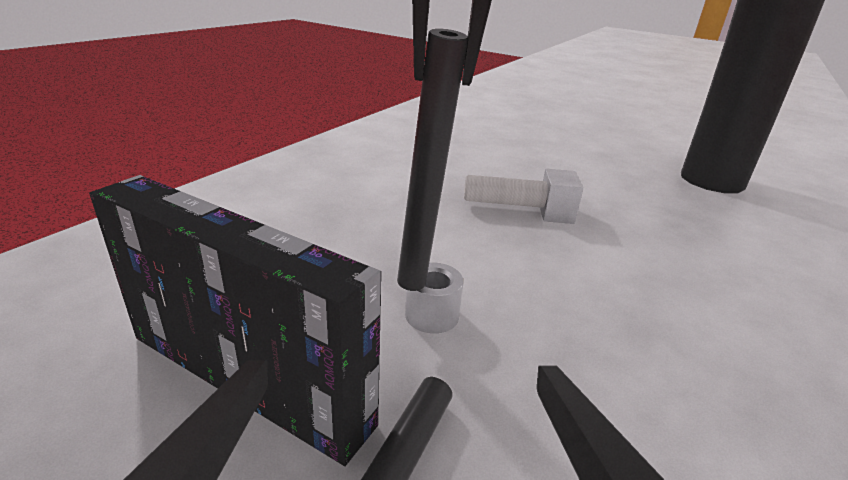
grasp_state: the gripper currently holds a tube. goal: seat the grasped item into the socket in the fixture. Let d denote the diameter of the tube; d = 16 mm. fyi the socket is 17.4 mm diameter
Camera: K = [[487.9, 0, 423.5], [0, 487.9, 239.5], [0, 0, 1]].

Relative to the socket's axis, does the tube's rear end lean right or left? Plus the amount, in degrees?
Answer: 4.0° right
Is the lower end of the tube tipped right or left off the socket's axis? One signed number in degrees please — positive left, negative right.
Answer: 4.0
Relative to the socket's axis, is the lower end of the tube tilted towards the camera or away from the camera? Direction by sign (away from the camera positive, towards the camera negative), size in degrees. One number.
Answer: 4.7
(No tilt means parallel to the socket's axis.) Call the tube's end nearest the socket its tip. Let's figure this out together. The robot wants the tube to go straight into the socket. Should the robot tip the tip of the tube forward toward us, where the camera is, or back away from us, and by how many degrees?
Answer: Forward toward us, 4.7 degrees.
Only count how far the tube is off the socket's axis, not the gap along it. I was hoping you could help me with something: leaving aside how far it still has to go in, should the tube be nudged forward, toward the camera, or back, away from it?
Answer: back
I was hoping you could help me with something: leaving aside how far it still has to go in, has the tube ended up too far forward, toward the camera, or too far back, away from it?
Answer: forward
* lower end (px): [411, 281]
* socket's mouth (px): [435, 277]
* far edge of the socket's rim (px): [435, 269]
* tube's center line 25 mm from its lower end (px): [417, 244]
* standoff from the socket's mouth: 3.1 mm
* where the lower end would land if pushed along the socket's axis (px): [411, 285]
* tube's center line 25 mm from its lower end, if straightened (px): [413, 242]
